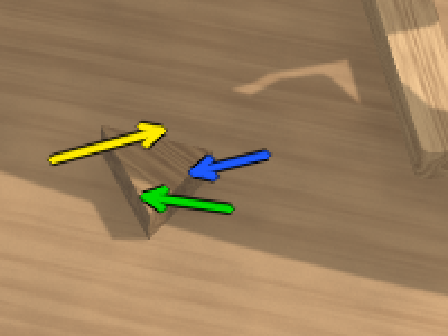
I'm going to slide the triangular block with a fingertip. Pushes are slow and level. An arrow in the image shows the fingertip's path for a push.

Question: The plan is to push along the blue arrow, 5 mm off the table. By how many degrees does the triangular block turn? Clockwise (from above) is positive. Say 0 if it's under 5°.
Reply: 0

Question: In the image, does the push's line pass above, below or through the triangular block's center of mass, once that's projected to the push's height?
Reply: Through it

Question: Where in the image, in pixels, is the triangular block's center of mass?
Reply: (153, 176)

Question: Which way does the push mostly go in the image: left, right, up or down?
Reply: left

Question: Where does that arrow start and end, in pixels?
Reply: From (265, 154) to (194, 172)
